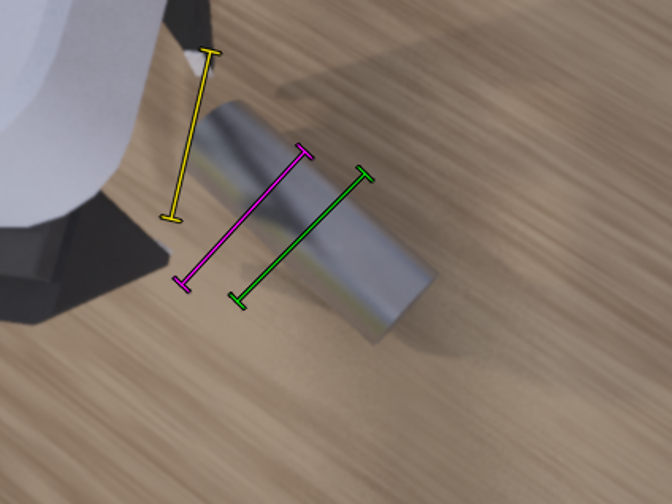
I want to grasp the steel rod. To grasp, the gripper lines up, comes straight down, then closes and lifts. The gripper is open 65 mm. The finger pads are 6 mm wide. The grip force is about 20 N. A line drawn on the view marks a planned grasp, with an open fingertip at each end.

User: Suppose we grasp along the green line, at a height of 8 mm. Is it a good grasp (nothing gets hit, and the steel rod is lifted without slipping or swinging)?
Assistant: Yes
